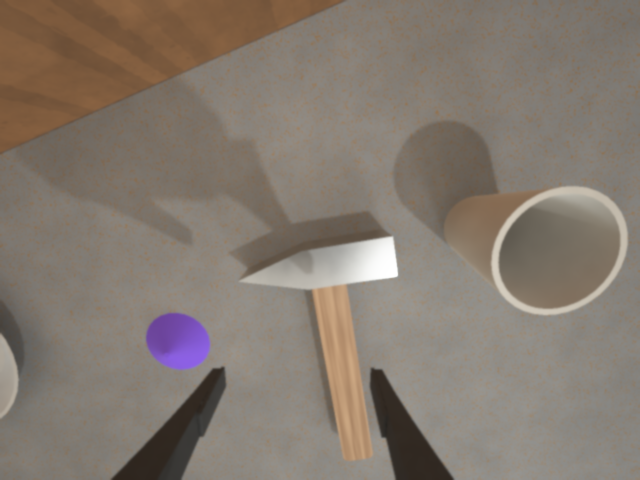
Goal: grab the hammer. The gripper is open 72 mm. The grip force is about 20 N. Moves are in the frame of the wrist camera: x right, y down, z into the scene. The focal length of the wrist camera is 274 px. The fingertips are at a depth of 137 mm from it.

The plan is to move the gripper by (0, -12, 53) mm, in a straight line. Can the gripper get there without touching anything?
Yes.

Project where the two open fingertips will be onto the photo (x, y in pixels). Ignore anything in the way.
(252, 320) and (356, 320)
